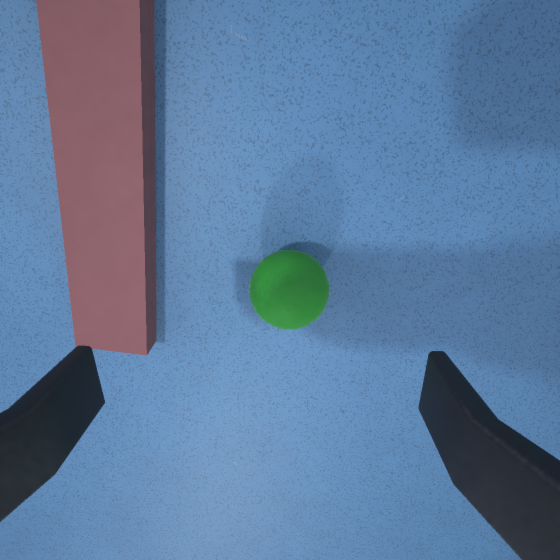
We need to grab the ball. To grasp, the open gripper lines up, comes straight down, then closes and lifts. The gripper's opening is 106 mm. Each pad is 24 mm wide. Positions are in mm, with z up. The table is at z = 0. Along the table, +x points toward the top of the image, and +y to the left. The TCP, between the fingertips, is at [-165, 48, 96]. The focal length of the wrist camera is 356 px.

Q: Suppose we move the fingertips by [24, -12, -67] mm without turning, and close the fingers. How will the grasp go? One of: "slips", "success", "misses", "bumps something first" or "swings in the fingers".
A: slips

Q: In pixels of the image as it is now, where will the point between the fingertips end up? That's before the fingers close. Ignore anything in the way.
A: [294, 247]
